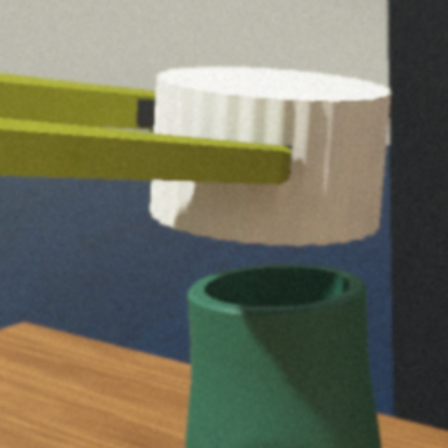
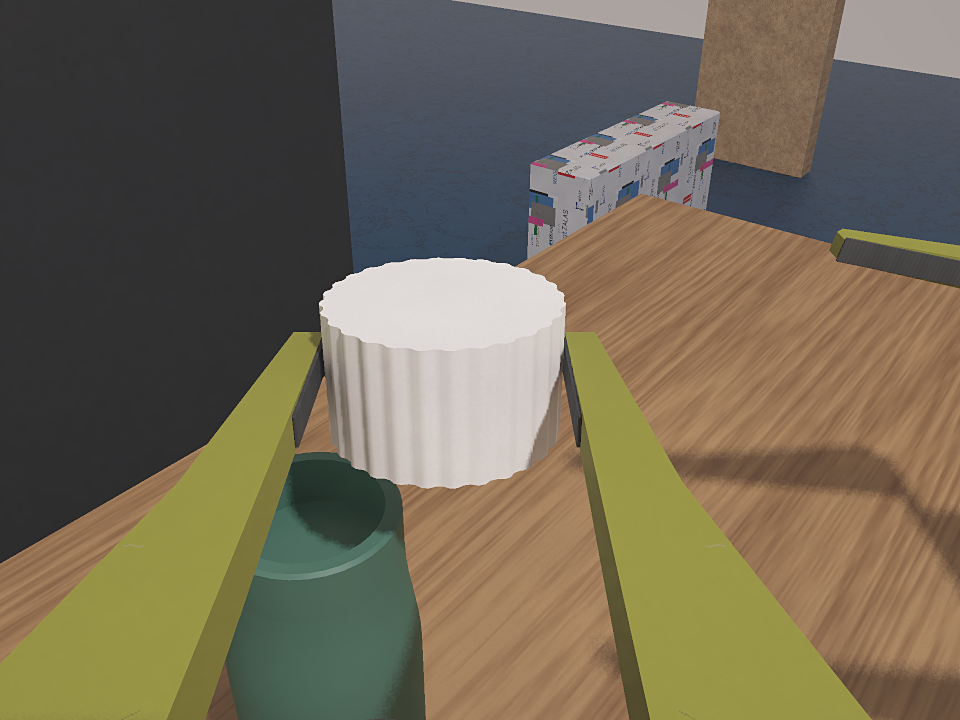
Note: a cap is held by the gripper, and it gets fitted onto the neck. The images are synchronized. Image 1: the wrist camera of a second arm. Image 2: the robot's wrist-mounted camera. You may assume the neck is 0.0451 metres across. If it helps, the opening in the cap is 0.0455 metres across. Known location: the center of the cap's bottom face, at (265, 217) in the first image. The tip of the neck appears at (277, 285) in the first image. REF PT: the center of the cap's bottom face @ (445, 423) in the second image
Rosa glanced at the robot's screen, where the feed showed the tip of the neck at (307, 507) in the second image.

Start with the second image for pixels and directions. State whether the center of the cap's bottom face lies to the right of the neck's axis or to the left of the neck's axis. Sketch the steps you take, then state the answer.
Lower end at (445, 423), neck at (307, 507)
Gap along the axis ≈ 25.2 mm
Pushed straight on, it lands at (447, 509)
Its miss has a component of 138.9 px right
Scale that way ≈ 4.23 px/mm
Offset = 138.9 / 4.23 = 32.8 mm
Answer: right
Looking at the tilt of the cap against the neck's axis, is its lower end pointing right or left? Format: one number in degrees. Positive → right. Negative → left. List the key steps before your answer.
Lower end at (445, 423)
30 mm back along its center line: (442, 298)
If it were straight, that would be at (442, 305)
The difference has a component of 1.7 px right
At about 4.82 px/mm, that's 1.7 / 4.82 = 0.4 mm
Its top leans asin(0.4 / 30) = 1° that way, so its lower end points left
Answer: -1
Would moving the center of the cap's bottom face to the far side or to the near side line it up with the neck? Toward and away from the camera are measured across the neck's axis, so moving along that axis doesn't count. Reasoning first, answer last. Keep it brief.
The second image: lower end at (445, 423), neck at (307, 507)
The first image: lower end at (265, 217), neck at (277, 285)
Let g be the gap along the axis, d the offset away from the second image's camera, and s the offset to the right in the second image
s ≈ 32.8 mm
In the second image it looks 13.6 mm out along the axis: 0.76 g + 0.65 d - 0.06 s = 13.6
In the first image it looks -2.1 mm across the axis (right is positive): 0.99 d + 0.1 s = -2.1
Solving: g = 25.1 mm, d = -5.4 mm
Answer: far side
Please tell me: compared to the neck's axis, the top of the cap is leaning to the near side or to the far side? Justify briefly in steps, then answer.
If it were straight, the cap would be seen about 54° from end-on
It's seen about 60° from end-on
Its top leans 60 - 54 = 6° to the far side, so its lower end points to the near side
Answer: far side
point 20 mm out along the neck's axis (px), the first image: (274, 208)
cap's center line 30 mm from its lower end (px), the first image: (274, 82)
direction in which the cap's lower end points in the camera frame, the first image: [-0.07, 0.97, 0.24]
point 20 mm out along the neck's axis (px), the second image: (299, 440)
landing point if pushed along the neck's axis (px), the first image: (269, 325)
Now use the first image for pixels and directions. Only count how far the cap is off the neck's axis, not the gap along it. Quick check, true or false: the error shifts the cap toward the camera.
True
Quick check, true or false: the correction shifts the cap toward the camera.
False
